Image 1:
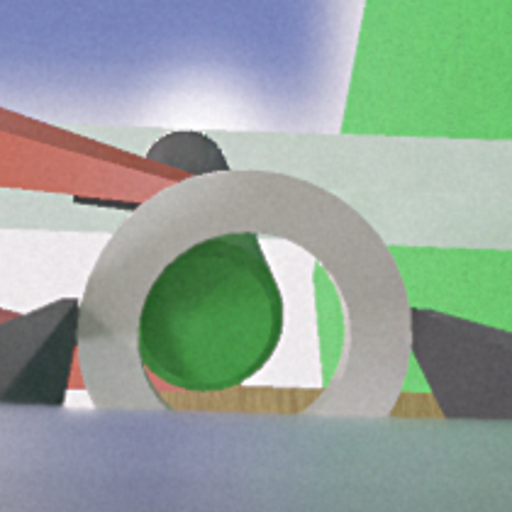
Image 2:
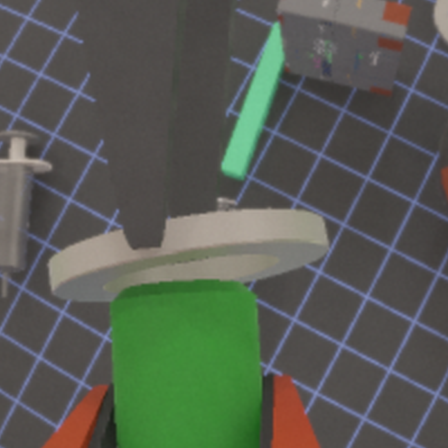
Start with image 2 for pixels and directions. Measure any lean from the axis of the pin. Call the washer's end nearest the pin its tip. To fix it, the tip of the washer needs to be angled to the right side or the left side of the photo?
It needs to be angled to the left side.
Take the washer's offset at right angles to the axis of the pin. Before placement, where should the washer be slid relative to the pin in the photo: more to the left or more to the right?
It should be slid more to the left.
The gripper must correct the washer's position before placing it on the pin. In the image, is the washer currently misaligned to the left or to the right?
To the right
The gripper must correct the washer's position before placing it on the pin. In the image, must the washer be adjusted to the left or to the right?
To the left
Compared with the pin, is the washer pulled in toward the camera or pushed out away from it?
Pushed out
